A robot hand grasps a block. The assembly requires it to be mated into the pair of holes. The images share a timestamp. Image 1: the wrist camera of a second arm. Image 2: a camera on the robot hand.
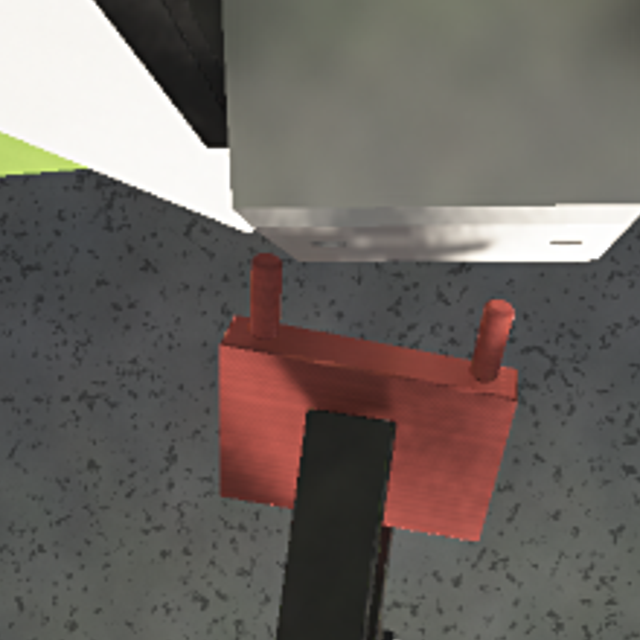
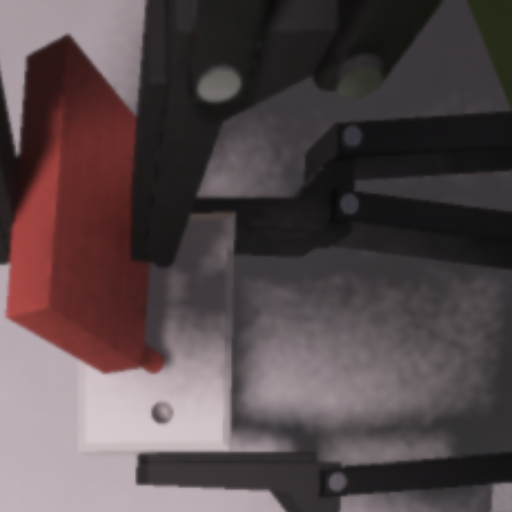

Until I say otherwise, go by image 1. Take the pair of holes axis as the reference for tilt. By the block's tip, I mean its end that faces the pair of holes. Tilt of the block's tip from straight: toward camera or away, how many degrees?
Toward, 33°
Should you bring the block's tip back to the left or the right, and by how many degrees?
The left, 9°
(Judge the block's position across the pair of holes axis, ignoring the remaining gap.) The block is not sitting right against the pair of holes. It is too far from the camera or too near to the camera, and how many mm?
Too far from the camera, by 1.3 mm.
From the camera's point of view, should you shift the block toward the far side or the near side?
The near side
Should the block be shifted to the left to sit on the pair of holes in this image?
No
